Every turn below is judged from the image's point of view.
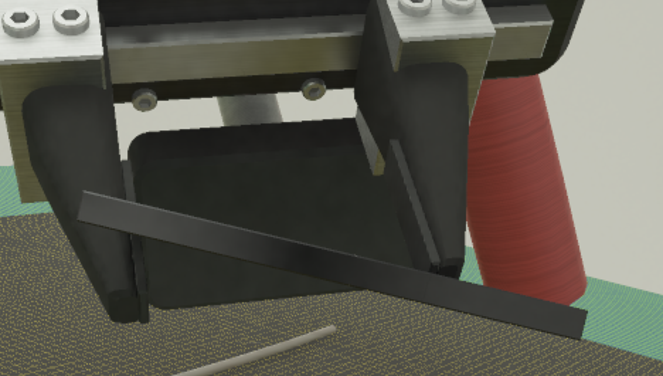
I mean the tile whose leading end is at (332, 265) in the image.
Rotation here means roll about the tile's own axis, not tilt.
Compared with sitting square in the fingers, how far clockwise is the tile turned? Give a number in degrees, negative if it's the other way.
19

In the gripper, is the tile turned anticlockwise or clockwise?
clockwise

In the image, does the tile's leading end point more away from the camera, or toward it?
toward
